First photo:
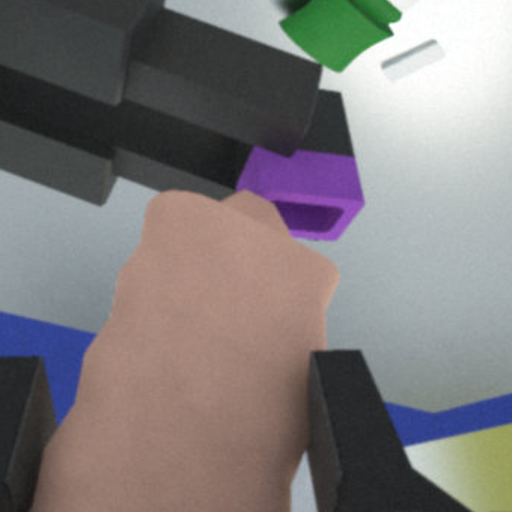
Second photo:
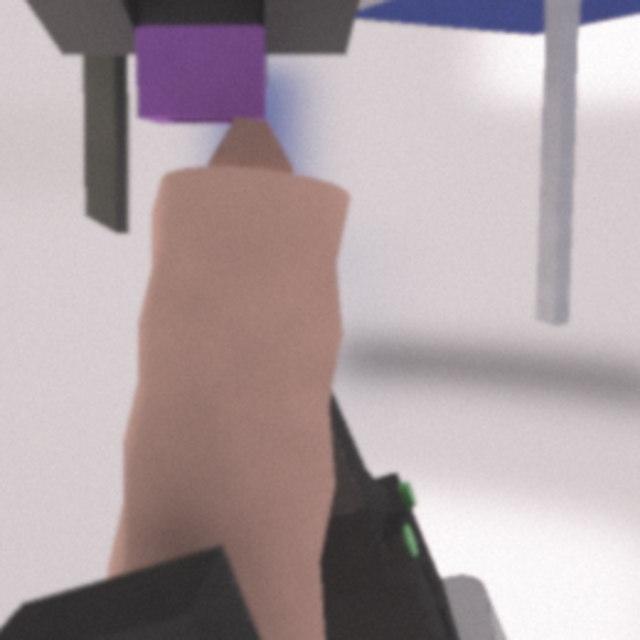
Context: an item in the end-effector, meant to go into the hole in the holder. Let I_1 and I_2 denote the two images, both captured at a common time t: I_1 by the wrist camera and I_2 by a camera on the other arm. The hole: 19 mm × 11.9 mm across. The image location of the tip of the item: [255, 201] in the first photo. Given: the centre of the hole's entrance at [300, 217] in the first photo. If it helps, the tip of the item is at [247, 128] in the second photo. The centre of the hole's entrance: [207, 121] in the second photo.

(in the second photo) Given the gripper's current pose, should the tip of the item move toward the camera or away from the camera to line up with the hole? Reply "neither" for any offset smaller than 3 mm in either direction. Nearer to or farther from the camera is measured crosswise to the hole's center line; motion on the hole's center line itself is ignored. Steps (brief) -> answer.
The second photo: tip at [247, 128], hole at [207, 121]
The first photo: tip at [255, 201], hole at [300, 217]
Let g be the gap along the axis, d the offset away from the second photo's camera, and s the offset to the right in the second photo
s ≈ 6.0 mm
In the second photo it looks 0.9 mm out along the axis: 1.0 g + 0.04 d = 0.9
In the first photo it looks -9.4 mm across the axis (right is positive): 0.89 d + 0.45 s = -9.4
Solving: g = 1.4 mm, d = -13.6 mm
Final answer: away
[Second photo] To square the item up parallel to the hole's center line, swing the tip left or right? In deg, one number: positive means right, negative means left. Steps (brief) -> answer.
Tip at [247, 128]
50 mm back along its center line: [212, 503]
If it were straight, that would be at [249, 468]
The difference has a component of 37.6 px left
At about 7.32 px/mm, that's 37.6 / 7.32 = 5.1 mm
Its rear end leans asin(5.1 / 50) = 6° that way, so its tip points right
Final answer: -6
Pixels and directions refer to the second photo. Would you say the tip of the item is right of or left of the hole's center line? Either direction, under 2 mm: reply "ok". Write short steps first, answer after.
Tip at [247, 128], hole at [207, 121]
Gap along the axis ≈ 1.5 mm
Pushed straight in, it lands at [247, 117]
Its miss has a component of 39.5 px right
Scale that way ≈ 6.59 px/mm
Offset = 39.5 / 6.59 = 6.0 mm
Final answer: right
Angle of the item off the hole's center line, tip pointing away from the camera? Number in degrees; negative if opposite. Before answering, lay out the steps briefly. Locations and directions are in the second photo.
If it were straight, the item would be seen about 88° from end-on
It's seen about 71° from end-on
Its rear end leans 88 - 71 = 17° toward the camera, so its tip points away from the camera
Final answer: 17
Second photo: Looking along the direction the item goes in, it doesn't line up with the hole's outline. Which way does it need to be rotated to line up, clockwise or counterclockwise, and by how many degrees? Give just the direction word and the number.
counterclockwise 11
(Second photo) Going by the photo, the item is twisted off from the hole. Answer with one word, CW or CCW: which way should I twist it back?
CCW
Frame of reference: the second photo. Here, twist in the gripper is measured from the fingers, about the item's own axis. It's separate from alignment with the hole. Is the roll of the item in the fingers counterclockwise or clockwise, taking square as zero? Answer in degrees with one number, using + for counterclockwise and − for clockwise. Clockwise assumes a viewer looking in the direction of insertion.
-24
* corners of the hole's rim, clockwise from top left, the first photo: [269, 199], [347, 208], [328, 233], [254, 226]
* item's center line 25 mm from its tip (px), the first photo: [224, 302]
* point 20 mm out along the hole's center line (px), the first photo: [310, 295]
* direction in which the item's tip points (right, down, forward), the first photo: [0.30, -0.78, 0.56]
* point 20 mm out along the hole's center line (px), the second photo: [208, 244]
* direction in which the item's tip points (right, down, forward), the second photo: [0.08, -0.97, 0.23]
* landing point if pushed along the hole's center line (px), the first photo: [254, 195]
